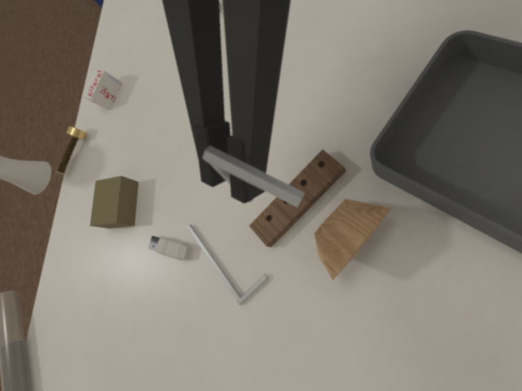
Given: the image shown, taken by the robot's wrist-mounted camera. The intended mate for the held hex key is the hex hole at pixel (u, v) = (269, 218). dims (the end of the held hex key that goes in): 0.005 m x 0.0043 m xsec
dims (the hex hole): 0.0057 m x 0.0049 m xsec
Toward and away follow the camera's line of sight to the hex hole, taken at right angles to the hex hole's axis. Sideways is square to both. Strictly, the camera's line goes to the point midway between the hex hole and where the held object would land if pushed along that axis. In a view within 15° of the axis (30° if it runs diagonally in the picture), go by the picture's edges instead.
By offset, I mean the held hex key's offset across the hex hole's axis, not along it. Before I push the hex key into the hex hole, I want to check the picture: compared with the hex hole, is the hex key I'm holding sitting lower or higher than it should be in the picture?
higher

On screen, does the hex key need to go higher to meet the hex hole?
No

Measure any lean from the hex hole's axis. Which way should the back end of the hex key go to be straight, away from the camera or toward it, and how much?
Away from the camera, 18 degrees.

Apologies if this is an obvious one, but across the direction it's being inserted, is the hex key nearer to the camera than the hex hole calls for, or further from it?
nearer

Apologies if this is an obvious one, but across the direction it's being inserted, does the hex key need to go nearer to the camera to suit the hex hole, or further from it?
further

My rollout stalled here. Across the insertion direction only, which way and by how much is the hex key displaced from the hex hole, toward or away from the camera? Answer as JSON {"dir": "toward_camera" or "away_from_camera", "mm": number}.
{"dir": "toward_camera", "mm": 10}
